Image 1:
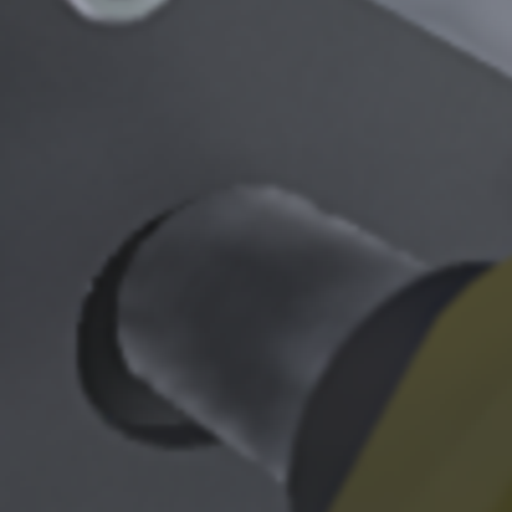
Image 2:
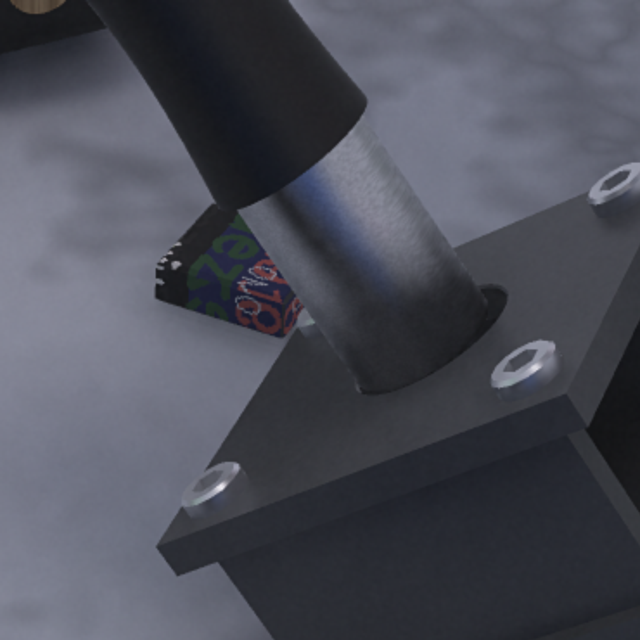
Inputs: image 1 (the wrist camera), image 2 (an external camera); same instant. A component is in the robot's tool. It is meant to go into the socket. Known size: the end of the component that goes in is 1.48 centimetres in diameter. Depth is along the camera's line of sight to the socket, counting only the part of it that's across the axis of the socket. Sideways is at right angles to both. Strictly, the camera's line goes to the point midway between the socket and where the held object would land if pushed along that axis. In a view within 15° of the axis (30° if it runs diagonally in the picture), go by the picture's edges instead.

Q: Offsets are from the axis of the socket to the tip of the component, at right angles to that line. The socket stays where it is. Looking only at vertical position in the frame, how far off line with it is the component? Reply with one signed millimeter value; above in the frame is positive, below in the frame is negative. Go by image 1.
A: +2 mm
